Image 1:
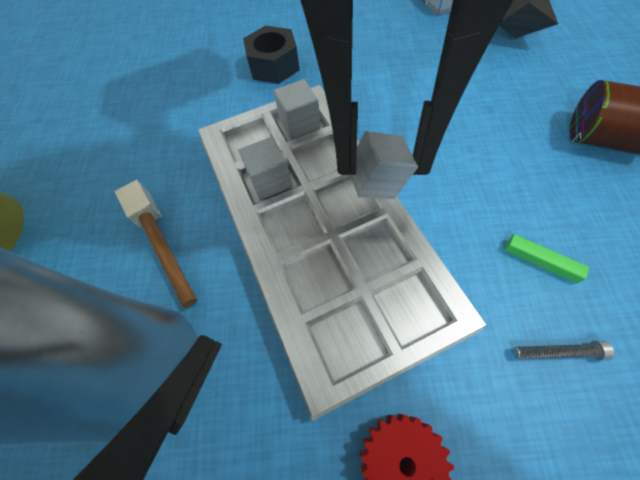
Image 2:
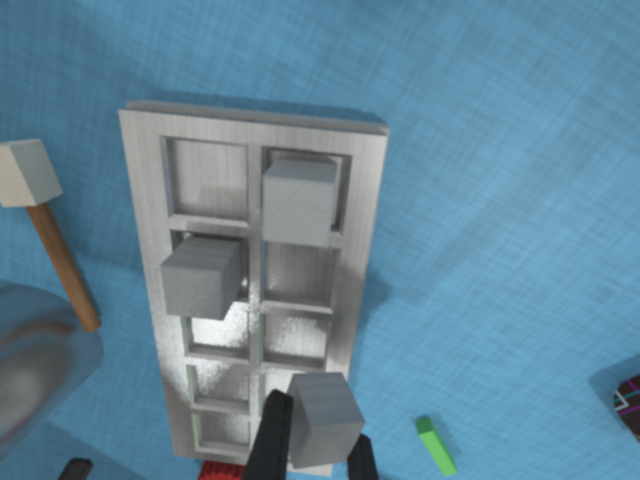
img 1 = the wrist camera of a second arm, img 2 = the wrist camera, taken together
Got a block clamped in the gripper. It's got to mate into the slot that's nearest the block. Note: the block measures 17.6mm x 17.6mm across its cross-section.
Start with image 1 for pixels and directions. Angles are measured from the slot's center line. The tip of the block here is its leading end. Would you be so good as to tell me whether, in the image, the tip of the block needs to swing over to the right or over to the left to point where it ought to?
It needs to swing 20° over to the right.
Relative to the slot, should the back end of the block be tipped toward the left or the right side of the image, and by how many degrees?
Toward the left side, 20 degrees
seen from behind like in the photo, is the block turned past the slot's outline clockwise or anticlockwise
clockwise
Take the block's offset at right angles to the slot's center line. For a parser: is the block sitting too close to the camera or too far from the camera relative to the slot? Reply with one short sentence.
It is too close to the camera.
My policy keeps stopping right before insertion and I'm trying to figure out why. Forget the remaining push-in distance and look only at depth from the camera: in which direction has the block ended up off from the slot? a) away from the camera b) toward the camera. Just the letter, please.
b
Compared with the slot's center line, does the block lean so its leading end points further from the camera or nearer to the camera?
nearer
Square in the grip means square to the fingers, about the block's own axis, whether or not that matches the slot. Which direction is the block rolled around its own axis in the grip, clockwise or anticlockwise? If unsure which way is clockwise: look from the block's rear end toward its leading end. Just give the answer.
anticlockwise
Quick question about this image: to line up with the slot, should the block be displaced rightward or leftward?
It should be displaced leftward.
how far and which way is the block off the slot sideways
9.9 mm right
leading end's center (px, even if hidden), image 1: x=370, y=183
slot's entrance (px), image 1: x=346, y=197
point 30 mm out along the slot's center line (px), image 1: x=347, y=155
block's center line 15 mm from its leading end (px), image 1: x=385, y=157
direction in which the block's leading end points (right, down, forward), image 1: [-0.32, 0.55, 0.77]
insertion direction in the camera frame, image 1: [0.05, 0.44, 0.90]
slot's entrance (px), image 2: x=293, y=345
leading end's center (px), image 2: x=309, y=390
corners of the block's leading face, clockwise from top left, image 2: x=294, y=373, x=338, y=371, x=324, y=405, x=280, y=408
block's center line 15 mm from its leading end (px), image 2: x=324, y=430
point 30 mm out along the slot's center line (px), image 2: x=278, y=418
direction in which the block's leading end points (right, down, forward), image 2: [-0.32, -0.46, 0.83]
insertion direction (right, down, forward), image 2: [0.08, -0.44, 0.90]
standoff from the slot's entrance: 0.0137 m
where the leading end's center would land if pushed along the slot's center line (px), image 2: x=313, y=360
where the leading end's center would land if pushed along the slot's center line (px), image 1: x=367, y=200
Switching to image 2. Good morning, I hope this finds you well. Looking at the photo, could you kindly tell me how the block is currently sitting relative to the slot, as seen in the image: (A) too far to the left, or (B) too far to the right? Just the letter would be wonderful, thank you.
B
